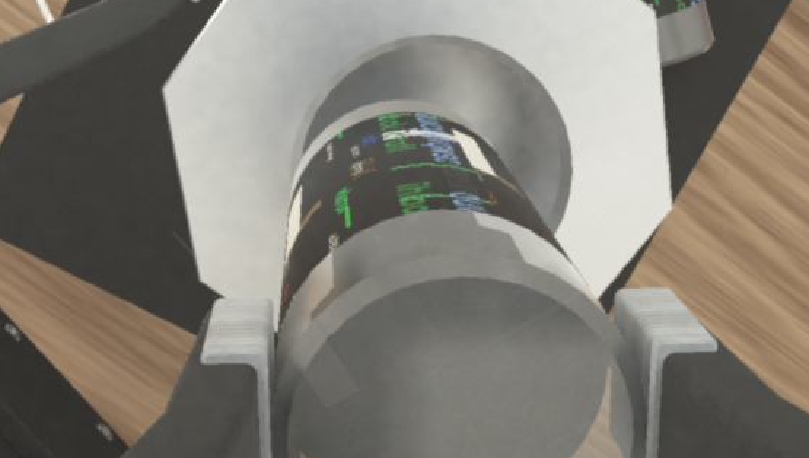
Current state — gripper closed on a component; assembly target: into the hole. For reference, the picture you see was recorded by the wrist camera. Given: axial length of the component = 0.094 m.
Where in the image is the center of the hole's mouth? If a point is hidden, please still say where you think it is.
[431, 175]
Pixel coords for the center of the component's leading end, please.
[399, 205]
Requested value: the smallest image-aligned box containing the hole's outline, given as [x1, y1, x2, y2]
[301, 45, 561, 299]
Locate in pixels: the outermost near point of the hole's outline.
[391, 52]
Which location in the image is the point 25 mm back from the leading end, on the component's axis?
[410, 246]
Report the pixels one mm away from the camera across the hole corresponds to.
4.8
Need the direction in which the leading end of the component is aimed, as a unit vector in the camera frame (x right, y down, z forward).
[-0.02, -0.23, 0.97]
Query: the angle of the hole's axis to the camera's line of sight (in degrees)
16
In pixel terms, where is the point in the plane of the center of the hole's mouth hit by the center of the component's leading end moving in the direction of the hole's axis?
[397, 196]
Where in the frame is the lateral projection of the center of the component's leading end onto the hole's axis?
[435, 184]
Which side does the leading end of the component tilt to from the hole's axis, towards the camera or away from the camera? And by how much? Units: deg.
0 degrees
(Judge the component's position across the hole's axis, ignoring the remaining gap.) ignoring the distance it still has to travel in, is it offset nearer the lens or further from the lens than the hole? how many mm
further from the lens, 1.9 mm
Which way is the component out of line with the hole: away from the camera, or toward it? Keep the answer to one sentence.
It is out of line away from the camera.
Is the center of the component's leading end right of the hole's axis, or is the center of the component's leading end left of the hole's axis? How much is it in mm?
7.8 mm left
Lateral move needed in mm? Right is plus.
7.8 mm
